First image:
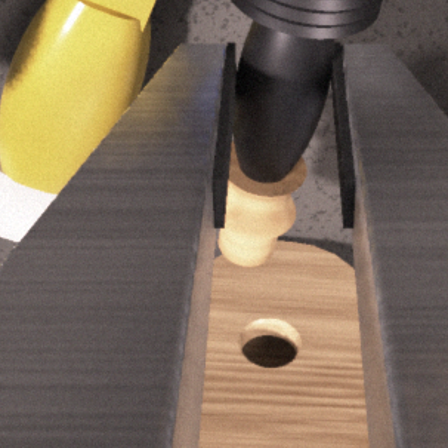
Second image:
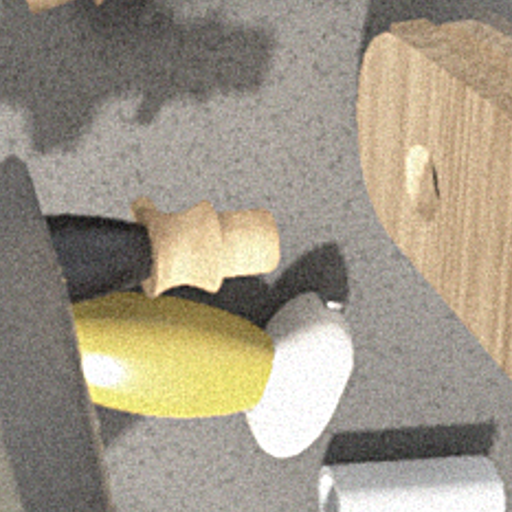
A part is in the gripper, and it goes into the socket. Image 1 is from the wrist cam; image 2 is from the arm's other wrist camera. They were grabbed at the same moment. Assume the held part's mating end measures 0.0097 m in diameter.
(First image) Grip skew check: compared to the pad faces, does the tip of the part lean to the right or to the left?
Left
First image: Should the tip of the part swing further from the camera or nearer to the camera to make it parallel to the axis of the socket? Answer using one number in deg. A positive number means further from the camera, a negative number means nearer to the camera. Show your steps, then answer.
If it were straight, the part would be seen about 47° from end-on
It's seen about 43° from end-on
Its tail end leans 47 - 43 = 4° nearer to the camera, so its tip points further from the camera
Answer: -4
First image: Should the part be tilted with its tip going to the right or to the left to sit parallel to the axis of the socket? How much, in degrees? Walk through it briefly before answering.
Tip at (246, 245)
30 mm back along its center line: (275, 111)
If it were straight, that would be at (256, 100)
The difference has a component of 20.2 px to the right
At about 6.52 px/mm, that's 20.2 / 6.52 = 3.1 mm
Its tail end leans asin(3.1 / 30) = 6° that way, so its tip points to the left
Answer: 6 degrees right
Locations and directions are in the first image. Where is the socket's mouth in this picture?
(270, 342)
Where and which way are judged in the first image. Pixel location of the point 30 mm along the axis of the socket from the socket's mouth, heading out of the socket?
(282, 217)
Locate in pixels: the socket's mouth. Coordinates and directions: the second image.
(422, 184)
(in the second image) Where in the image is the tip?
(267, 239)
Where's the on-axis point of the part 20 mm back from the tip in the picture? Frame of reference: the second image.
(138, 252)
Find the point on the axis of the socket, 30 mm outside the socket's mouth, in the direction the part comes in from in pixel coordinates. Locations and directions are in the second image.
(221, 213)
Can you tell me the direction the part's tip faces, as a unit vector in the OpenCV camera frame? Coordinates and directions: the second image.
[0.99, -0.09, 0.11]
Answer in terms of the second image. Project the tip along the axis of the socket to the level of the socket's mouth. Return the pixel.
(419, 217)
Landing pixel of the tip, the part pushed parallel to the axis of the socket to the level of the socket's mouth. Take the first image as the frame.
(239, 340)
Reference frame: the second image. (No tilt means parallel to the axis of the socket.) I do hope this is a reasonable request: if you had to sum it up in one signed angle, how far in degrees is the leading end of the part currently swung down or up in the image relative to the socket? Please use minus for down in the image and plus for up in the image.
-3°
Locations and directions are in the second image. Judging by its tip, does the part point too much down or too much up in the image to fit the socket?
down
